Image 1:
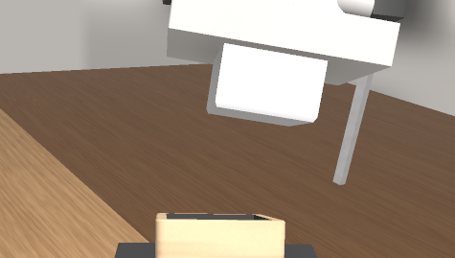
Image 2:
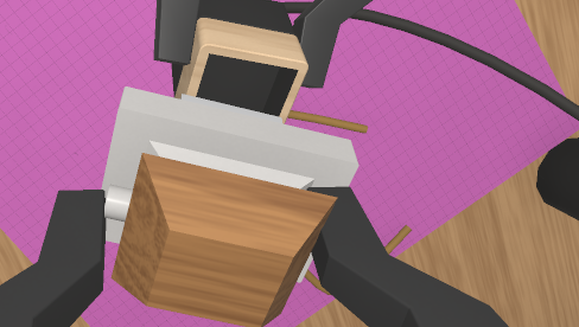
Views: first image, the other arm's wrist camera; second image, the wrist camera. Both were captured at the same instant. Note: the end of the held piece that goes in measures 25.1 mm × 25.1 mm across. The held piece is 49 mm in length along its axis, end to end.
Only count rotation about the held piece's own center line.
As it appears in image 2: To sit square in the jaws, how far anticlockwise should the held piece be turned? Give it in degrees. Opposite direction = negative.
+12
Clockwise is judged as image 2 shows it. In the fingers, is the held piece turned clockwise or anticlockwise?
clockwise
